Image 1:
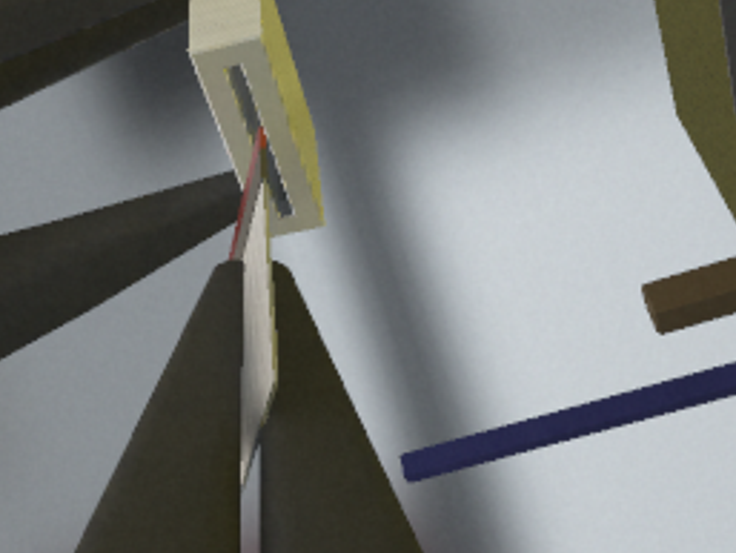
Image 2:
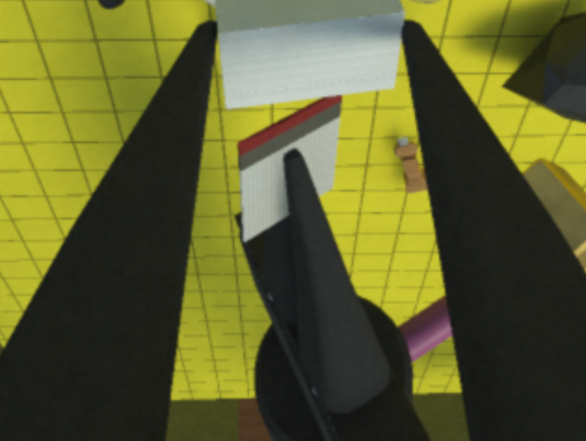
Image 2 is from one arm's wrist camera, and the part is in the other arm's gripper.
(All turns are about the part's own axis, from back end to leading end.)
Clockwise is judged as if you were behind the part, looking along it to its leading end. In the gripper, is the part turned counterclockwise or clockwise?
Clockwise
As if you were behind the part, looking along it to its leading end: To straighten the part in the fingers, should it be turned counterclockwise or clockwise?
Counterclockwise
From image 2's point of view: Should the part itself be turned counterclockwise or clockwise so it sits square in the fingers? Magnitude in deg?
Clockwise, 8°
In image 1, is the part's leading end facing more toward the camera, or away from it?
Away
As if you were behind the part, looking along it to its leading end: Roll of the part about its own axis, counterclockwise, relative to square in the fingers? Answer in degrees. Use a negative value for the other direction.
-8
